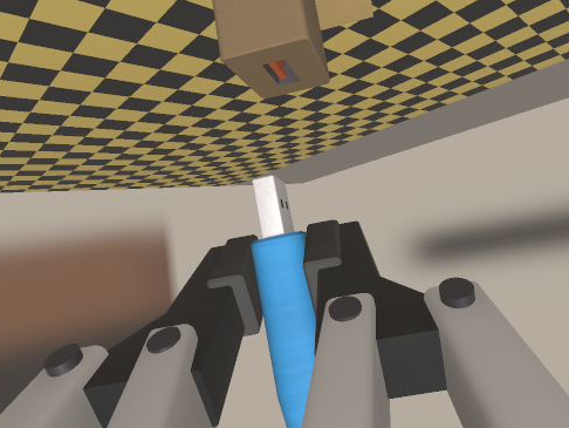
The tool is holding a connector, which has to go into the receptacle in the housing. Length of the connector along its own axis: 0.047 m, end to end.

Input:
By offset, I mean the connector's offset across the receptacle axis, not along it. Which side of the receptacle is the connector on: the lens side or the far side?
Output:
the far side

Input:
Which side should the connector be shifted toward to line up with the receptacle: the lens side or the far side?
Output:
the lens side

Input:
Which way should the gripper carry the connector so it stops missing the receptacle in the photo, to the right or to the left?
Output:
It should carry it to the right.

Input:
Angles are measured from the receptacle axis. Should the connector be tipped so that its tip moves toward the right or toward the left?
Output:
Its tip should move toward the right.
